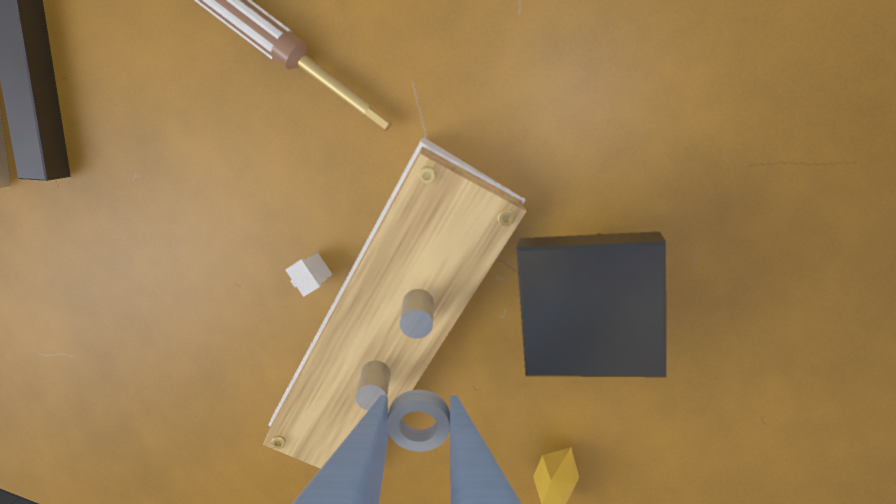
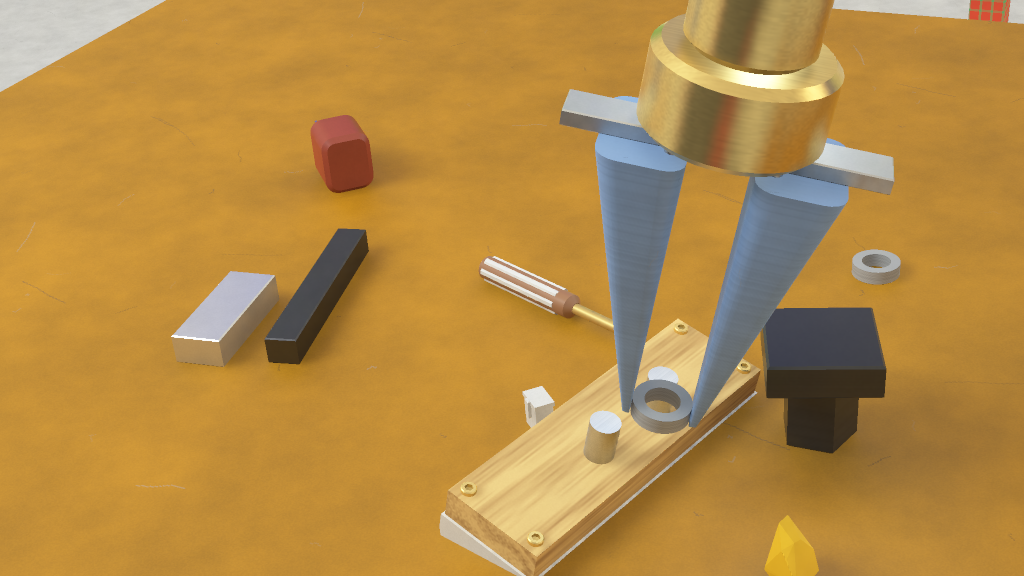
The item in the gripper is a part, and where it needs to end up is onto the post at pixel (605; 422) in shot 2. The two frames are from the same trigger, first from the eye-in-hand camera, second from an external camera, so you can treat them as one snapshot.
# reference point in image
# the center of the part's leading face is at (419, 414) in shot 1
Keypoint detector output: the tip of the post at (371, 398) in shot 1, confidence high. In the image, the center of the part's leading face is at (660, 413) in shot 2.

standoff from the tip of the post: 10.5 mm
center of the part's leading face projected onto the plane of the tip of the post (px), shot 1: (420, 397)
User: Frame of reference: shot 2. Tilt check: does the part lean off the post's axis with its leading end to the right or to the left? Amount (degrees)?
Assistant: right, 2°
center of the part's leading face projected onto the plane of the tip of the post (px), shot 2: (655, 432)
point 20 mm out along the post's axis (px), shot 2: (613, 384)
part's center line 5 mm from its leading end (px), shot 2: (661, 403)
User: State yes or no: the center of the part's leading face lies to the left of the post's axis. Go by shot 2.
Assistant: no
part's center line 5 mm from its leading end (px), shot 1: (418, 423)
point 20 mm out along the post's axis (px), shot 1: (364, 432)
